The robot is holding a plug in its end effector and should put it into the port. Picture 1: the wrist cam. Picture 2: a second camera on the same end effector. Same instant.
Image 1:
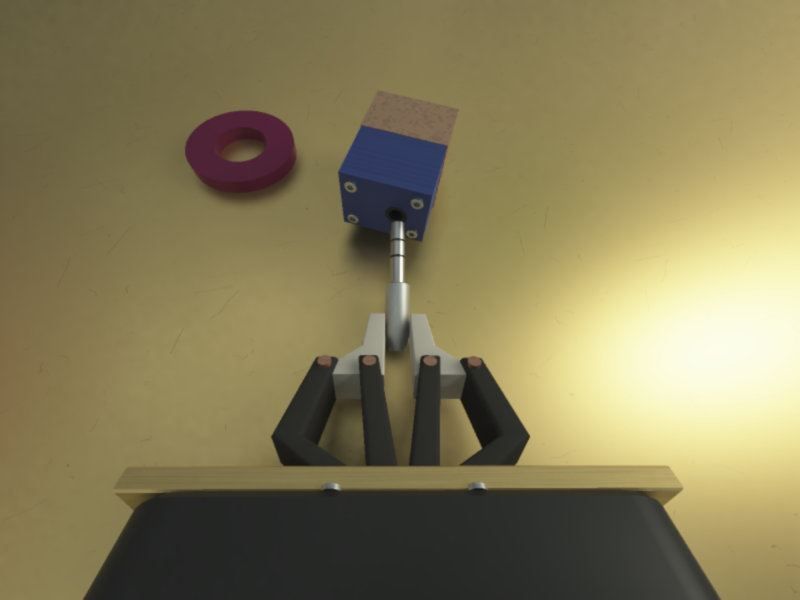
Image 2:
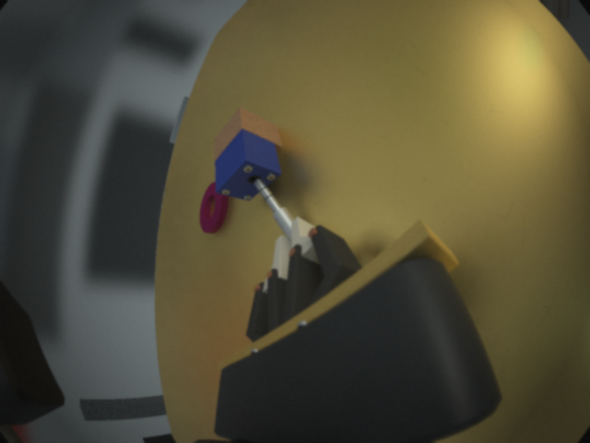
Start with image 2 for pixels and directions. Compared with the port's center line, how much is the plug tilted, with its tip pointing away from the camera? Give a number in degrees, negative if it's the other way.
2
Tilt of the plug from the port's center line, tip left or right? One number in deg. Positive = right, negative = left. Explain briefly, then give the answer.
Tip at (257, 181)
30 mm back along its center line: (279, 212)
If it were straight, that would be at (263, 219)
The difference has a component of 16.7 px right
At about 1.55 px/mm, that's 16.7 / 1.55 = 10.8 mm
Its tail end leans asin(10.8 / 30) = 21° that way, so its tip points left
Final answer: -21
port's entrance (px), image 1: (396, 215)
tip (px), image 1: (397, 222)
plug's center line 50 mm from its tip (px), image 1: (397, 331)
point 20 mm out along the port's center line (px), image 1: (383, 249)
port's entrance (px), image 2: (254, 179)
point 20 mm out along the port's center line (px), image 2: (257, 203)
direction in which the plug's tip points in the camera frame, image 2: [-0.55, -0.75, 0.36]
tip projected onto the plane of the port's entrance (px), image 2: (257, 178)
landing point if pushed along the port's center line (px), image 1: (399, 218)
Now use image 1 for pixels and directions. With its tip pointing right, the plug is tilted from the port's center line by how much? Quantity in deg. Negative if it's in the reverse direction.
-18
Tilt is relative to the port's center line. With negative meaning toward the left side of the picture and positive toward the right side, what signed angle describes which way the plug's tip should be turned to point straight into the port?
+18°
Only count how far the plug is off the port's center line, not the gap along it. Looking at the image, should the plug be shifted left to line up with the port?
Yes
